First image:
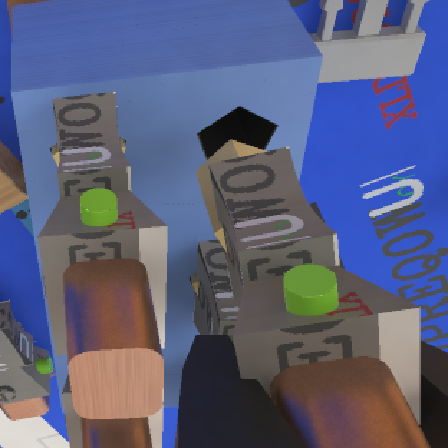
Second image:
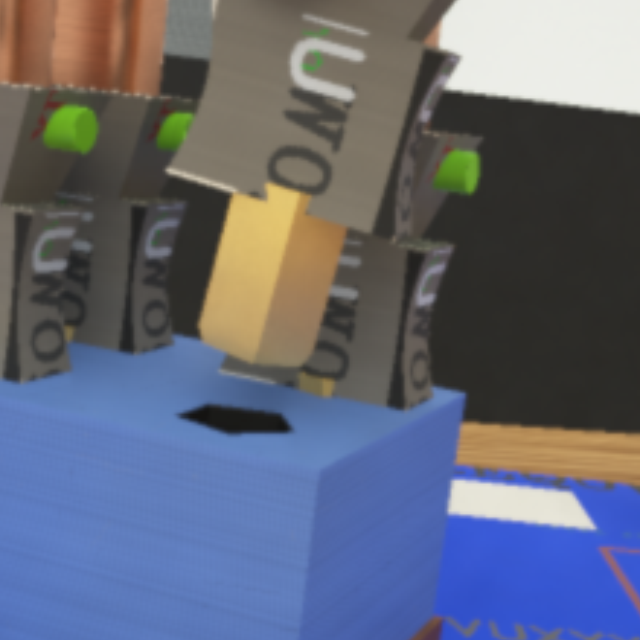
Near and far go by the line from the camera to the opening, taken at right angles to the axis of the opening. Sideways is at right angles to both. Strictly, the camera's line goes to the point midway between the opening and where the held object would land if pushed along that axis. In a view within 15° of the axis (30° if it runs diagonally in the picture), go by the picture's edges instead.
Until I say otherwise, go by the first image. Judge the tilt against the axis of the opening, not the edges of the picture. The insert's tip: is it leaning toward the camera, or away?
away
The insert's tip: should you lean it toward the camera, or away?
toward
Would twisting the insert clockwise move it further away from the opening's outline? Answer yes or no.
No
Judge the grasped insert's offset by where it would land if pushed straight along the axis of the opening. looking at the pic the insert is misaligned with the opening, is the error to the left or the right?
to the left
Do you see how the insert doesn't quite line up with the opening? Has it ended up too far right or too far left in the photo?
It's ended up too far left.
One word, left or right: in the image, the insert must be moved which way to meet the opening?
right
